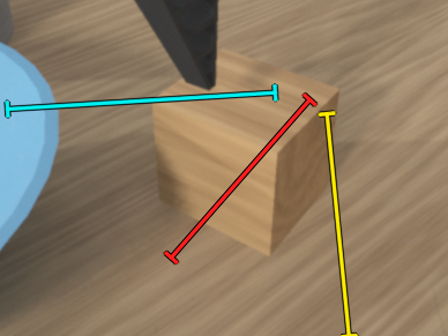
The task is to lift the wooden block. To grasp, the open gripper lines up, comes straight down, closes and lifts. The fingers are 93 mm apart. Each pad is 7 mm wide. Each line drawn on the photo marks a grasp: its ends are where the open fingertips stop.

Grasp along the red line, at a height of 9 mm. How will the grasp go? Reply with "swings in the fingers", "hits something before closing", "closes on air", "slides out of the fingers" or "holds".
holds
